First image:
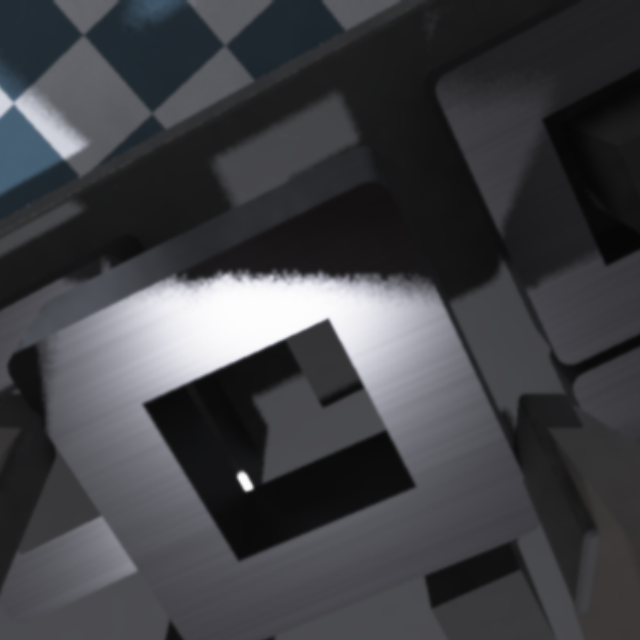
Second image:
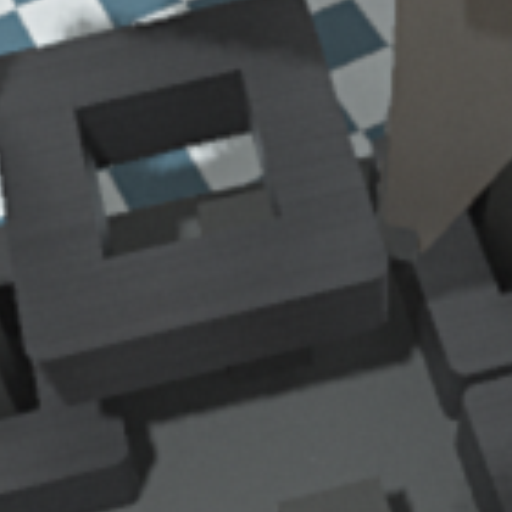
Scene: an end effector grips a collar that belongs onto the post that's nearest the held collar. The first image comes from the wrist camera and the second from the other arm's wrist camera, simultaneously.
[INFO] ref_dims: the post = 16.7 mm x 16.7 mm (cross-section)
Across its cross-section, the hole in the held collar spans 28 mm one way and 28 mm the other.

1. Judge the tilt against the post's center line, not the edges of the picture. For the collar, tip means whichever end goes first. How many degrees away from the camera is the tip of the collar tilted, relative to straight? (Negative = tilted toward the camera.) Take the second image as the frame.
6°

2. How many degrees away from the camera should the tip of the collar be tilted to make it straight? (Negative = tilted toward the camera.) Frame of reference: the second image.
-6°

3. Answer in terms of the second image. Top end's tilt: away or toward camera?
toward

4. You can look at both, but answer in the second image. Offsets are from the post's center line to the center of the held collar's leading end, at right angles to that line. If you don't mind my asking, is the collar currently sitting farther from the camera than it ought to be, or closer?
closer

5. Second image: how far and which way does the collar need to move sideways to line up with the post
10.5 mm right

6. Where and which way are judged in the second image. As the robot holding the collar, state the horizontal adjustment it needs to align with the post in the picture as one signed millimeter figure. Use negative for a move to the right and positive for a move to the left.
-10.5 mm

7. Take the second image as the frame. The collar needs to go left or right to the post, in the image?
Right

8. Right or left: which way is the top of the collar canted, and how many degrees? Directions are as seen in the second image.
Left, 2 degrees

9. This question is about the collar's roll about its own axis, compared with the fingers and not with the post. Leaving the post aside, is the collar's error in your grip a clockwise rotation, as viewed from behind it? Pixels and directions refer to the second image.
No
